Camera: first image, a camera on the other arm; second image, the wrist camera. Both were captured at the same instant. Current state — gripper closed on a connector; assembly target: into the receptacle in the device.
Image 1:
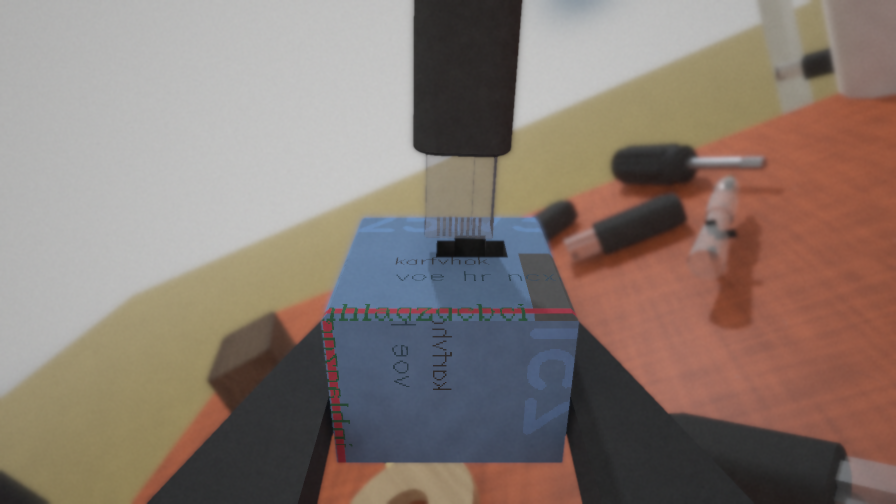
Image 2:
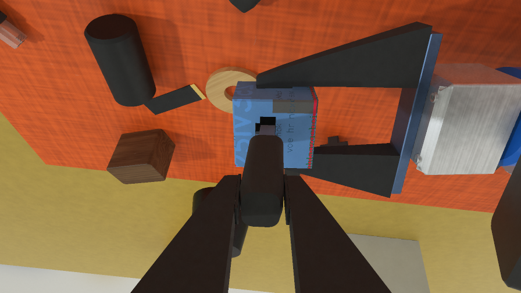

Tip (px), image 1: [458, 232]
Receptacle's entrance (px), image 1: [471, 248]
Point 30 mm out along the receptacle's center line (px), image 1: [474, 73]
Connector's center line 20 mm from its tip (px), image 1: [462, 116]
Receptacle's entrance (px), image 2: [267, 128]
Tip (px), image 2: [267, 136]
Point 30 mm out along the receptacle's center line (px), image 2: [266, 162]
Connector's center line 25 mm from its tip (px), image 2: [265, 163]
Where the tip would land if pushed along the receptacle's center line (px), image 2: [267, 133]
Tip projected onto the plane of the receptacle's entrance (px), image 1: [458, 248]
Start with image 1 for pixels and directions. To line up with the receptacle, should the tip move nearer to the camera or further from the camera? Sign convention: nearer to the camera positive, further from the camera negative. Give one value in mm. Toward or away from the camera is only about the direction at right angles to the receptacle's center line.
-0.1
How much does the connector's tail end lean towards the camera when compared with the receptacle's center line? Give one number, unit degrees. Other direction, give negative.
-2
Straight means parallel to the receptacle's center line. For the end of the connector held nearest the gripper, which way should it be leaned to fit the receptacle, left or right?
left
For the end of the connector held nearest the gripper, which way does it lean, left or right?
right
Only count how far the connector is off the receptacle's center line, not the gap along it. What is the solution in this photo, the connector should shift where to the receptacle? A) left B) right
B
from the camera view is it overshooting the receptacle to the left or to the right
to the left
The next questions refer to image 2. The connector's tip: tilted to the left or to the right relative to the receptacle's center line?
Right
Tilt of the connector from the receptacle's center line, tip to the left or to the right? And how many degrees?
2° right
